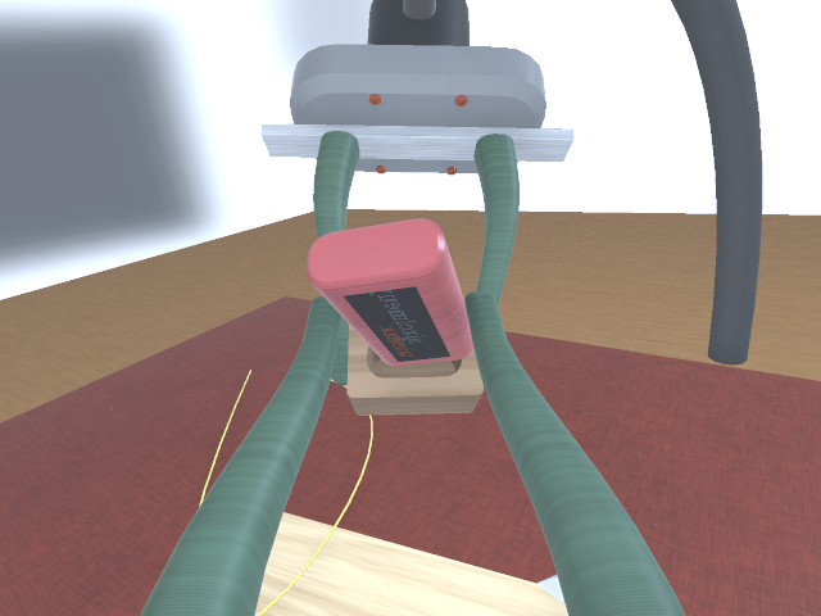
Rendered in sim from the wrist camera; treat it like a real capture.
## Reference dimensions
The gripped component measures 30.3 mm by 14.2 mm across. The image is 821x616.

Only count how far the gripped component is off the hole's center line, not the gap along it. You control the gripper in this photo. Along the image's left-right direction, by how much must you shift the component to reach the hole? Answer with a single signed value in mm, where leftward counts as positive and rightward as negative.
+3.7 mm
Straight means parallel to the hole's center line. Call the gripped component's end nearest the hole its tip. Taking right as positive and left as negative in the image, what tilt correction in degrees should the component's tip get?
-13°
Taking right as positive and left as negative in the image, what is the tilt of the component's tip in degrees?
13°
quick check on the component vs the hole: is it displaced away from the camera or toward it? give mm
away from the camera, 1.7 mm
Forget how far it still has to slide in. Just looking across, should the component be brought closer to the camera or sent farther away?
closer
